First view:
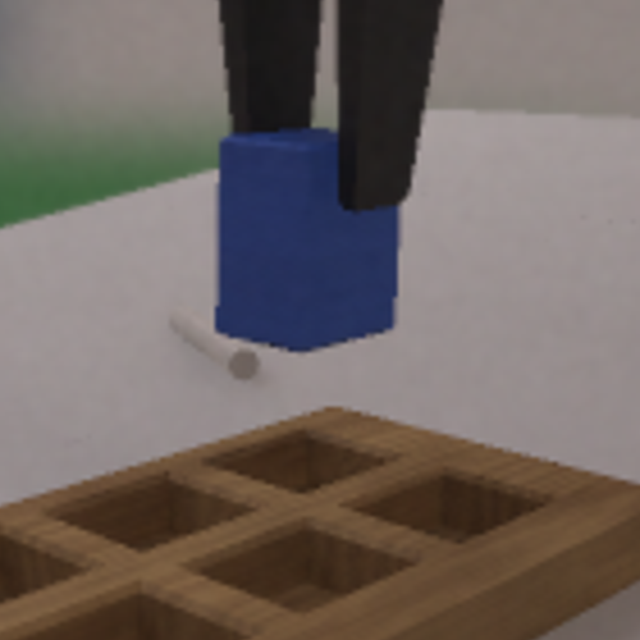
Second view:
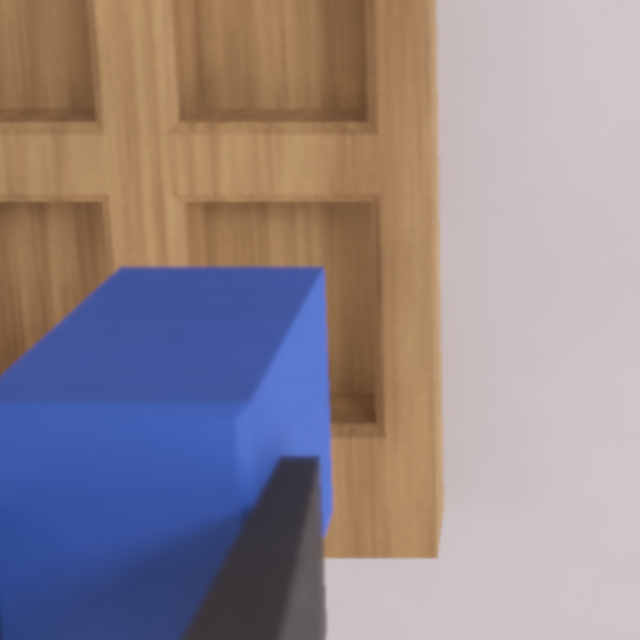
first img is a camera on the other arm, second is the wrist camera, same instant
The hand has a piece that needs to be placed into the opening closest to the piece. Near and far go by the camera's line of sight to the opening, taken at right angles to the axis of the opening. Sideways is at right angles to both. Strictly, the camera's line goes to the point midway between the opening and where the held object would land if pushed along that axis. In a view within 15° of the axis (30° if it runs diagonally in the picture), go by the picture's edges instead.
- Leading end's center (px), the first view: [305, 333]
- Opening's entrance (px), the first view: [304, 458]
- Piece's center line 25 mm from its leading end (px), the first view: [311, 168]
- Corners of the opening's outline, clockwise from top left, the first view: [207, 461], [306, 430], [399, 455], [301, 491]
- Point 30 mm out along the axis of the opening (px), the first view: [310, 268]
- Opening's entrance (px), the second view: [279, 318]
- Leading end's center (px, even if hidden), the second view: [231, 387]
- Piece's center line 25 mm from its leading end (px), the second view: [143, 535]
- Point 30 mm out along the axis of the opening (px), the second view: [205, 447]
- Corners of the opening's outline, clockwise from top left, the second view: [180, 204], [368, 204], [374, 428], [194, 428]
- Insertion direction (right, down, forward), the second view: [0.00, -0.22, 0.98]
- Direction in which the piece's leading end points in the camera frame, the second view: [0.00, -0.22, 0.98]
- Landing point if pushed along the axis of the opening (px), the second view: [277, 311]
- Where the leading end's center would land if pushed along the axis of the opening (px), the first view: [301, 460]

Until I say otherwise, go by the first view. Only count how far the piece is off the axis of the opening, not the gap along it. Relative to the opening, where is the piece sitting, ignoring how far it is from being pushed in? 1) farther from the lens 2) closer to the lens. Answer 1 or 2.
2

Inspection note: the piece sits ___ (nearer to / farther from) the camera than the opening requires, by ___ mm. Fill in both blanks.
Nearer to, 0.8 mm

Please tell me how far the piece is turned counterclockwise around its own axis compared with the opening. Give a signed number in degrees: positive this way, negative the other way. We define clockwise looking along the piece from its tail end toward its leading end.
0

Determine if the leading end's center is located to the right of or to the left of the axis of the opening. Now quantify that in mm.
Left, 0.4 mm

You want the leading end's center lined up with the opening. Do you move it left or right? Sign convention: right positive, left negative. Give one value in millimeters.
0.4

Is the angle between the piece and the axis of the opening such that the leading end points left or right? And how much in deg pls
0°
